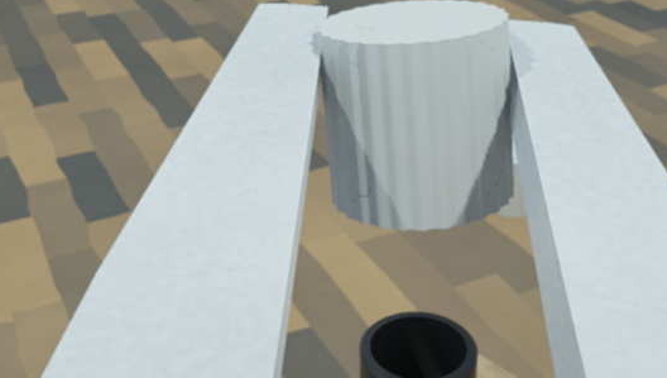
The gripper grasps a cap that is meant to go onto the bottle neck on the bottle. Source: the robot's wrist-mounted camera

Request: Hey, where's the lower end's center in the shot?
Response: [422, 191]

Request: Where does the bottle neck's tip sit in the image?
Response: [418, 346]

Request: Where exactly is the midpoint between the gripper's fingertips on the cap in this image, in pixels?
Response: [413, 27]

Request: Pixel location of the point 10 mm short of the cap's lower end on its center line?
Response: [416, 103]

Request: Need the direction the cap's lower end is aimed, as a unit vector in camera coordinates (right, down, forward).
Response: [0.08, 0.96, 0.27]

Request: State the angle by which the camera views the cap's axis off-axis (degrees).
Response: 67

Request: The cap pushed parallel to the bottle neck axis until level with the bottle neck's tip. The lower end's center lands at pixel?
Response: [418, 331]

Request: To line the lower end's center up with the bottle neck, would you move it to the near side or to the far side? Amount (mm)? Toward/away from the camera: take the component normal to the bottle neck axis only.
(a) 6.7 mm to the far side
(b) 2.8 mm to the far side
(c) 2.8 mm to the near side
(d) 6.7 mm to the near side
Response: c

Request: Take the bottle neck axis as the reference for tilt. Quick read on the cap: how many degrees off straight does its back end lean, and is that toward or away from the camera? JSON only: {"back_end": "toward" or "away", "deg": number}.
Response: {"back_end": "away", "deg": 7}
